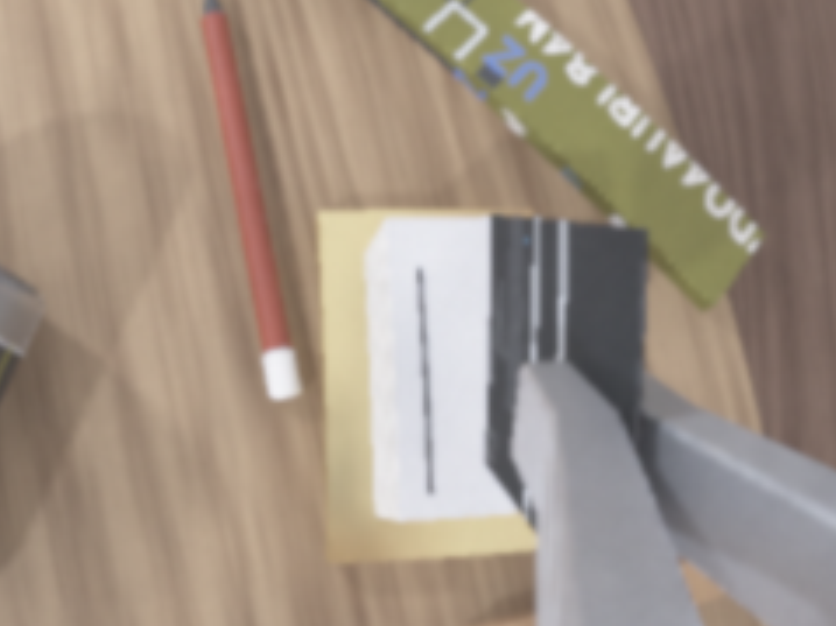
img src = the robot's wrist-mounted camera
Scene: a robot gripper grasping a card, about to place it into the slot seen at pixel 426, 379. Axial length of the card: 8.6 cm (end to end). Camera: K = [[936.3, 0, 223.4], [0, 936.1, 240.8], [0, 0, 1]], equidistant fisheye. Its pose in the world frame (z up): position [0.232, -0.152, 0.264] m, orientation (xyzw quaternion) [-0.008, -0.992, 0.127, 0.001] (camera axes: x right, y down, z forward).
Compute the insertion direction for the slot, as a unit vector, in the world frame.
[0.00, 0.00, -1.00]
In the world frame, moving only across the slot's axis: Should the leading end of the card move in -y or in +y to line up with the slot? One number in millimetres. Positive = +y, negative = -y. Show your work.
Move right ≈ -8.5 mm, along [-1.00, 0.02, 0.00]
Move down in the image ≈ 5.1 mm, along [0.02, 1.00, 0.00]
y: -8.5 × 0.02 + 5.1 × 1.0 = 4.9 mm
=> 4.9
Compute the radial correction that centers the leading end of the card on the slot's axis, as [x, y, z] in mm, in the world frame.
[8.5, 5.0, 0.0]
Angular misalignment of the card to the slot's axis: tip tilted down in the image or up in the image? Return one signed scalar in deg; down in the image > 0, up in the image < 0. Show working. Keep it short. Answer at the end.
Tip at [490, 340]
50 mm back along its center line: [556, 388]
If it were straight, that would be at [573, 293]
The difference has a component of 92.4 px down in the image
At about 6.16 px/mm, that's 92.4 / 6.16 = 15.0 mm
Its rear end leans asin(15.0 / 50) = 17° that way, so its tip points up in the image
=> -17
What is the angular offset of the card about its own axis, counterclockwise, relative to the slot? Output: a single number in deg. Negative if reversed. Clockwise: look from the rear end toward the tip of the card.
-1
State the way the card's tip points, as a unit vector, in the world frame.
[-0.07, -0.30, -0.95]
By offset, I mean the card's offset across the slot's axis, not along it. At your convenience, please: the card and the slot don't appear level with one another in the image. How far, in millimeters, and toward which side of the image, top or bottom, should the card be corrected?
Toward the bottom, 5.1 mm
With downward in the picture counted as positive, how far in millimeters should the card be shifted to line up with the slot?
+5.1 mm
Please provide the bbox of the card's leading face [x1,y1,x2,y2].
[483, 219, 493, 457]
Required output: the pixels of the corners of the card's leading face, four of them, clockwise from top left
[489, 219], [493, 219], [487, 457], [483, 457]
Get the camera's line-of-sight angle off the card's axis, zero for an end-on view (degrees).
16
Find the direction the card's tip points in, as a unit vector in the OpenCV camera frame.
[0.06, -0.05, 1.00]
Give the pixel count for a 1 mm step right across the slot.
4.1
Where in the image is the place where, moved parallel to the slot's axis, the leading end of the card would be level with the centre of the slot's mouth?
[459, 357]
